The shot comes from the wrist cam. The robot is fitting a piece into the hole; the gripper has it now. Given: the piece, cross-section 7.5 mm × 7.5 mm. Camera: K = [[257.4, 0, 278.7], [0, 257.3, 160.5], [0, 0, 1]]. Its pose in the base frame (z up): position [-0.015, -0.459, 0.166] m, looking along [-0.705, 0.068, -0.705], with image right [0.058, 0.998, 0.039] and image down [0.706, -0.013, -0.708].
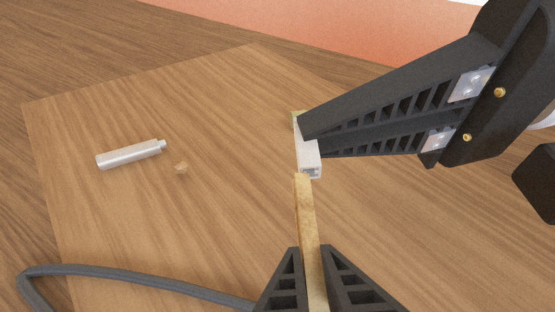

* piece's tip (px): (300, 177)
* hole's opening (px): (310, 173)
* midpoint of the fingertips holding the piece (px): (310, 263)
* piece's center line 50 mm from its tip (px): (312, 282)
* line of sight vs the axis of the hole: 56.7°
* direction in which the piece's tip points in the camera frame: [-0.05, -0.78, 0.62]
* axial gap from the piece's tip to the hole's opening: 1.7 mm
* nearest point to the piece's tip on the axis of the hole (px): (310, 176)
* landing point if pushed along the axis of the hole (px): (300, 174)
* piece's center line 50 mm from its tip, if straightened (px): (313, 283)
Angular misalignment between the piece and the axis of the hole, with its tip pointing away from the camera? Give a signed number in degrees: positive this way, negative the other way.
1.5
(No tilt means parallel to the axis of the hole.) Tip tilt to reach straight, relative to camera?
1.5° toward the camera.
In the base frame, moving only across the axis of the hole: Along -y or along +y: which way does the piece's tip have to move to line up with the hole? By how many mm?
+y, 5.2 mm
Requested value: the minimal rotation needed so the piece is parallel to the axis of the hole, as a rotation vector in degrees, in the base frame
[0, 1, 0]
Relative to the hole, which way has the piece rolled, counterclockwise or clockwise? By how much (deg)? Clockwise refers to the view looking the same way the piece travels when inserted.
Can't tell exactly from this view: somewhere between 34.0° clockwise and 4.0° clockwise. I'd look again from closer, or from another side.
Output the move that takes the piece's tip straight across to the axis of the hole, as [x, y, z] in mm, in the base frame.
[0.2, 5.2, 1.1]
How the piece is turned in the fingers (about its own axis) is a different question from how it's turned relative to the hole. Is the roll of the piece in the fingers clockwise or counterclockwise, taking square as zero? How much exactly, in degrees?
Can't tell exactly from this view: probably between 26.0° clockwise and 4.0° counterclockwise. I'd look again from closer, or from another side.
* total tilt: 1.5°
